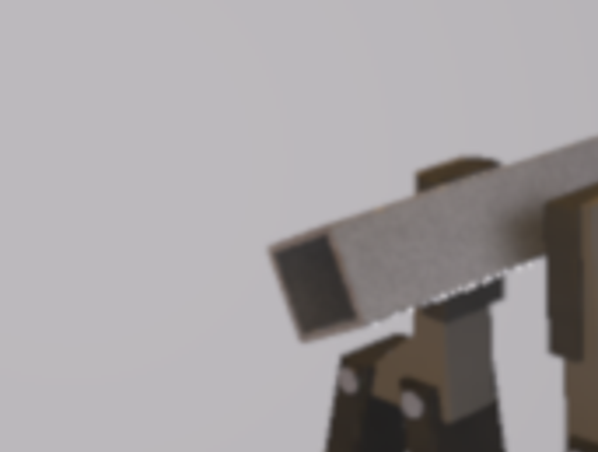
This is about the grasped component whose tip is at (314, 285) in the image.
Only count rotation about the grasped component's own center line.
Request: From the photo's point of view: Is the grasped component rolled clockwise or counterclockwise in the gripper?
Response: counterclockwise

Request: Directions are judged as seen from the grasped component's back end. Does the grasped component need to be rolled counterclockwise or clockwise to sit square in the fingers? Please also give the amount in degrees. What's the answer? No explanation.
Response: counterclockwise, 25 degrees

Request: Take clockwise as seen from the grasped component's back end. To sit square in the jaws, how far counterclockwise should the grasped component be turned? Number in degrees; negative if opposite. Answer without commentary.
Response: 25
